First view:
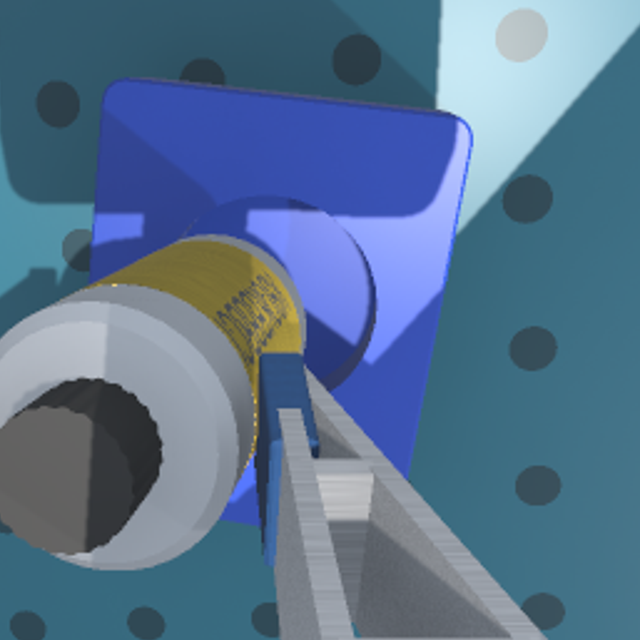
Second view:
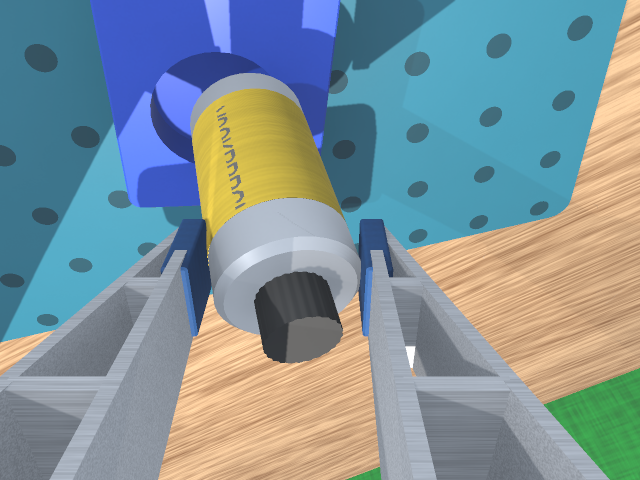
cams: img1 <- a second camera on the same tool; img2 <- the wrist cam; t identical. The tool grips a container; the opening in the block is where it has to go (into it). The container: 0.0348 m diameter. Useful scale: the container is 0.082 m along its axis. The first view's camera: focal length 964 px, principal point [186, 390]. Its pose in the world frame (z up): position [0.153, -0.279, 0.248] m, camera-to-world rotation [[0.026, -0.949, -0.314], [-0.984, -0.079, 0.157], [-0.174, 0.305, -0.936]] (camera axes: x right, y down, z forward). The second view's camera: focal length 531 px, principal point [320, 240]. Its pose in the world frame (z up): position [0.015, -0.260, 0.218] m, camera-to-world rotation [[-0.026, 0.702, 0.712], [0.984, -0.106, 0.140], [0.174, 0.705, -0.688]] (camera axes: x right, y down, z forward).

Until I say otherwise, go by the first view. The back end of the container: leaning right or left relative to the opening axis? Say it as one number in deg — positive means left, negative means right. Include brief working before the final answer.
Leading end at [215, 326]
50 mm back along its center line: [140, 400]
If it were straight, that would be at [163, 412]
The difference has a component of 23.0 px left
At about 7.01 px/mm, that's 23.0 / 7.01 = 3.3 mm
Its back end leans asin(3.3 / 50) = 4° that way, so its leading end points right
=> +4
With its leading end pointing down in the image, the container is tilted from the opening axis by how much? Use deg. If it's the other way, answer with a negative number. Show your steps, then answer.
Leading end at [215, 326]
50 mm back along its center line: [140, 400]
If it were straight, that would be at [163, 412]
The difference has a component of 10.8 px up in the image
At about 6.76 px/mm, that's 10.8 / 6.76 = 1.6 mm
Its back end leans asin(1.6 / 50) = 2° that way, so its leading end points down in the image
=> +2
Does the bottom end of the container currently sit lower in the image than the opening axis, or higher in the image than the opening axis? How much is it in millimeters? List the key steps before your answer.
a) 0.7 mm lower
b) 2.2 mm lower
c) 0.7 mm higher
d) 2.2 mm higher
Leading end at [215, 326], opening at [265, 306]
Gap along the axis ≈ 8.3 mm
Pushed straight in, it lands at [221, 315]
Its miss has a component of 10.9 px down in the image
Scale that way ≈ 5.0 px/mm
Offset = 10.9 / 5.0 = 2.2 mm
=> b
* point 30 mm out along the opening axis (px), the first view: [247, 347]
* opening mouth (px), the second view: [219, 114]
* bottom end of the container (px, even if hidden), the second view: [246, 120]
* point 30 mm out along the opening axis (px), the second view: [223, 171]
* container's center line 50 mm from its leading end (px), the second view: [276, 233]
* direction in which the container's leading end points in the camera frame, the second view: [-0.24, -0.72, 0.66]
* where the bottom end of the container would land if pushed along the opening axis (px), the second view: [244, 106]
